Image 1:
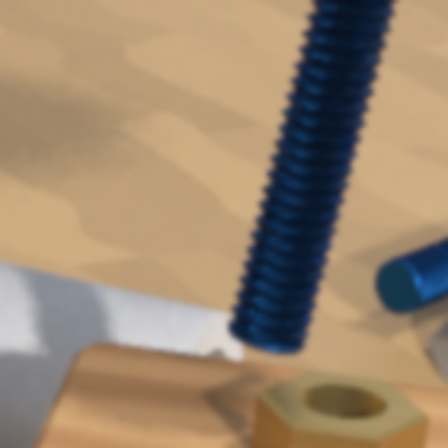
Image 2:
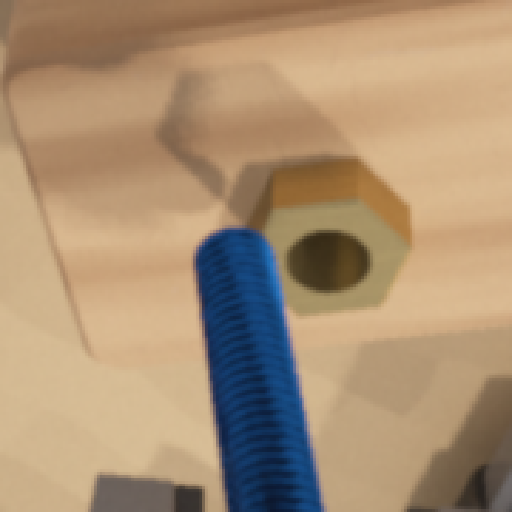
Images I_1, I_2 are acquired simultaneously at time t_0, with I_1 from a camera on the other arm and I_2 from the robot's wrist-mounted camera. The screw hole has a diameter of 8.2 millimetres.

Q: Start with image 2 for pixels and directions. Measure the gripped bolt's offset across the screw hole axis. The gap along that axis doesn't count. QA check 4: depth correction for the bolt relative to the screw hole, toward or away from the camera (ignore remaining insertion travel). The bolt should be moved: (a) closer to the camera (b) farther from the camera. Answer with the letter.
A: b

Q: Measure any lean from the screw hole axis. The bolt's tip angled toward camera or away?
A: away

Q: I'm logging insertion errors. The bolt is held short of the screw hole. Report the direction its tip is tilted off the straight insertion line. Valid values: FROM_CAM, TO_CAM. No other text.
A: FROM_CAM

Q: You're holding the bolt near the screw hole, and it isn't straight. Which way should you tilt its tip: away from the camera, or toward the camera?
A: toward

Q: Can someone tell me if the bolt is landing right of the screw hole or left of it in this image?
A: It's landing left of it.

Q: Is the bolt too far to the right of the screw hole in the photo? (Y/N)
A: N

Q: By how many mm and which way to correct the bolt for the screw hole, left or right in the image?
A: 9.0 mm right

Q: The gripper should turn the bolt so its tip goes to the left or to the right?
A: So the tip goes to the right.

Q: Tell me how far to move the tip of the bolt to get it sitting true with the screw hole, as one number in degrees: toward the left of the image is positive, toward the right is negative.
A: -7°
